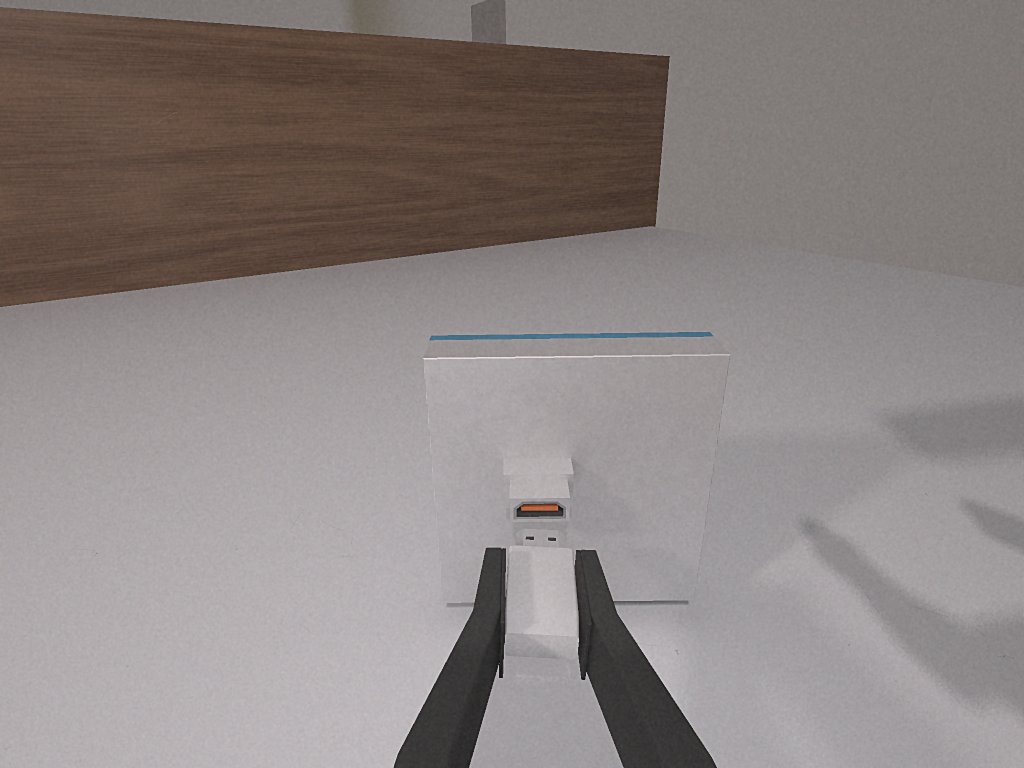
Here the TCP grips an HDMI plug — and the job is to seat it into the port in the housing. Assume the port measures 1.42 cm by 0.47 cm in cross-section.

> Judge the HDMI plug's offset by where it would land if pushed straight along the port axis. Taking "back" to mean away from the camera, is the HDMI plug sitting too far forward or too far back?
too far back
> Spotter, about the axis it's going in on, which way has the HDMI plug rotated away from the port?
Clockwise
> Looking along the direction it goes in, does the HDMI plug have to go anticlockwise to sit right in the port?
Yes
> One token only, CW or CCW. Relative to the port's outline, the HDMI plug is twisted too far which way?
CW
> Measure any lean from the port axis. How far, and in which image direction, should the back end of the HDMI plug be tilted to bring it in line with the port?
2° to the right
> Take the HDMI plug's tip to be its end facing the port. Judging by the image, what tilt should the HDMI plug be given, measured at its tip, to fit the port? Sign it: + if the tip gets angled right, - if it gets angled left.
-2°
